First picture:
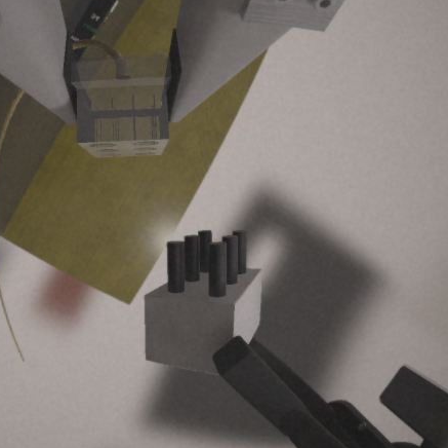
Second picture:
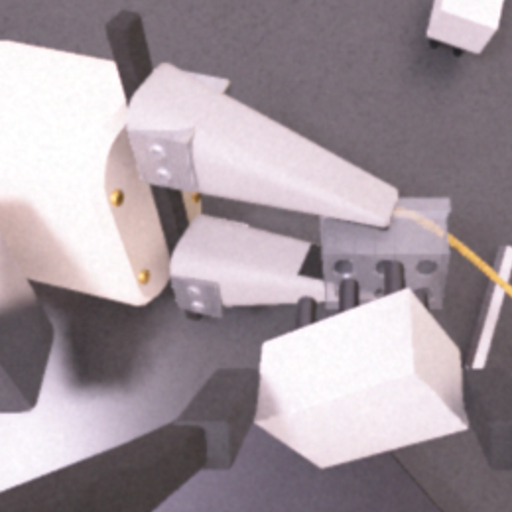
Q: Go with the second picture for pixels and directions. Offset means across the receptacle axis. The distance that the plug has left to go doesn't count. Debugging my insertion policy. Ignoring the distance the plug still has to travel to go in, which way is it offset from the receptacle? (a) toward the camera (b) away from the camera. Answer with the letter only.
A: a
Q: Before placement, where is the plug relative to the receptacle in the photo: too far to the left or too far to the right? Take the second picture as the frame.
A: It's too far to the left.
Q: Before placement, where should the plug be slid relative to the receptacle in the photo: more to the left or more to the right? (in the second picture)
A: It should be slid more to the right.
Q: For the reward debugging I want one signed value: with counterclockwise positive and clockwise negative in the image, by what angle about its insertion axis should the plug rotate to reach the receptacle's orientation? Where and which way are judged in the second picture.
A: -31°
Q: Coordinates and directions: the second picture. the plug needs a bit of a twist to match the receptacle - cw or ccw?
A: cw
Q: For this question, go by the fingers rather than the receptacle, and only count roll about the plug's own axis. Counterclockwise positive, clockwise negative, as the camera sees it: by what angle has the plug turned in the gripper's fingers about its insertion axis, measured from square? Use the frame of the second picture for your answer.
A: 31°
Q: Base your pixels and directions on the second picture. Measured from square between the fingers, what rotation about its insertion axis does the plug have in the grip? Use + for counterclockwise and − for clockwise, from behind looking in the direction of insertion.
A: 31°
